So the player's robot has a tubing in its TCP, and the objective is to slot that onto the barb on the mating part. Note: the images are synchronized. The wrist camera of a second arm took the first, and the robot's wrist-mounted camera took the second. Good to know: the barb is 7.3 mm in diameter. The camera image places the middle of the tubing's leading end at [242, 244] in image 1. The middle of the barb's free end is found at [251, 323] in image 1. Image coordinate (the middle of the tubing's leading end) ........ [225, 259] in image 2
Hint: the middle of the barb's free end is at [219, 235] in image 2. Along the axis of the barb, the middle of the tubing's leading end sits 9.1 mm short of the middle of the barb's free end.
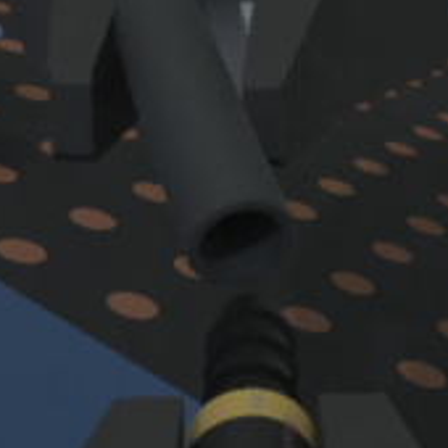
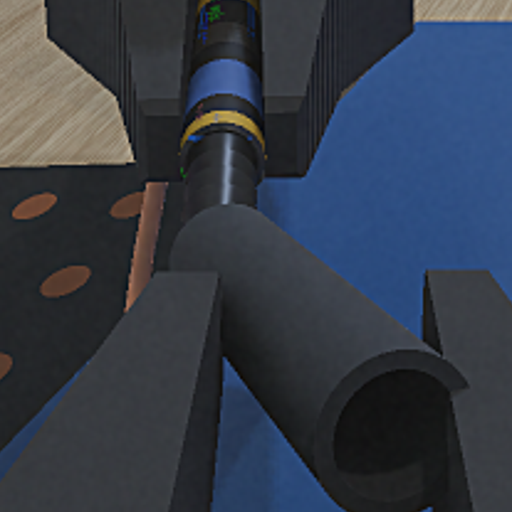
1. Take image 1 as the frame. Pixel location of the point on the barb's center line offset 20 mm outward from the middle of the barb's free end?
[251, 216]

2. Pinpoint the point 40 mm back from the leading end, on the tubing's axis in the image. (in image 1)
[152, 12]

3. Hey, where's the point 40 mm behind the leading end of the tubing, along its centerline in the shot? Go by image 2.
[390, 428]

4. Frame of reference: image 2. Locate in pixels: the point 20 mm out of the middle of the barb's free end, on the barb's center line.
[214, 356]

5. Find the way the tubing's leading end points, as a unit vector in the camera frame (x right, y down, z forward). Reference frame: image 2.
[-0.39, -0.07, 0.92]

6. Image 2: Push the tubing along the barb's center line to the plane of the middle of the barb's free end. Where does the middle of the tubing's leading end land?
[227, 210]

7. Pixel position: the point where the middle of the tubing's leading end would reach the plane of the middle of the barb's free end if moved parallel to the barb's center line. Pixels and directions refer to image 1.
[241, 295]

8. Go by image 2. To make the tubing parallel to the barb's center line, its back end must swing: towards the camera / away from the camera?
Away

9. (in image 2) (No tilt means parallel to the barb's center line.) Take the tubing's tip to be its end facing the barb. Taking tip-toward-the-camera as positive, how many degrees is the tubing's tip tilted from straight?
-15 degrees

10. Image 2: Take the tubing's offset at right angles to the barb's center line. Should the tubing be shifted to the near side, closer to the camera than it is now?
No

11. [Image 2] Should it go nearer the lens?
No

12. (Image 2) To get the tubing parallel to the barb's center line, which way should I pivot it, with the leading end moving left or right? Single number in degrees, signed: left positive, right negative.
-14

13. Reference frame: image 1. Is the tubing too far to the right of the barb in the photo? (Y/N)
N
